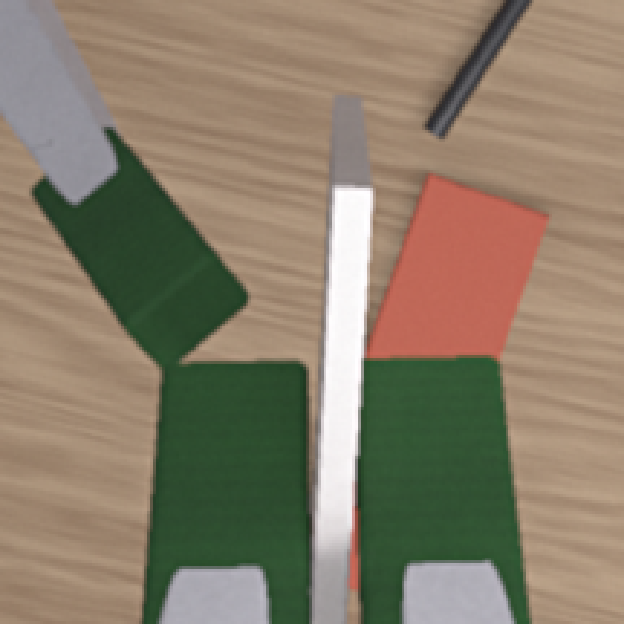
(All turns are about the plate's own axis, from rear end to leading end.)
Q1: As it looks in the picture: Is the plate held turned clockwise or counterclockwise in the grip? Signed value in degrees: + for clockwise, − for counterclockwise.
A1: 4
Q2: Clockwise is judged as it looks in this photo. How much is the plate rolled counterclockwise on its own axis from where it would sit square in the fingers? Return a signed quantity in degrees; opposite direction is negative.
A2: -4
